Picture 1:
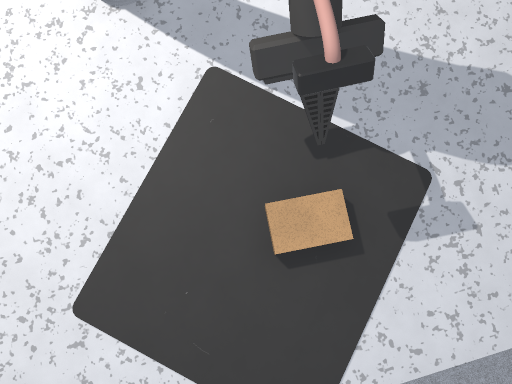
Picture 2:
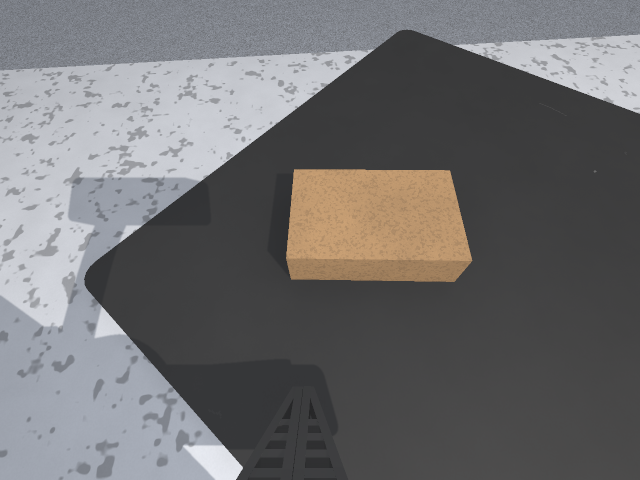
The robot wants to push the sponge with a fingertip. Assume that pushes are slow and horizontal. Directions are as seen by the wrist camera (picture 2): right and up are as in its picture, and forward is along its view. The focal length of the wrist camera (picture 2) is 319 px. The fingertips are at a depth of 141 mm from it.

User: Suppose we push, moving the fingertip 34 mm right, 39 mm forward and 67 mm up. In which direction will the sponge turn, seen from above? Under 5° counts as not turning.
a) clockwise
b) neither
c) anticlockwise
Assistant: b
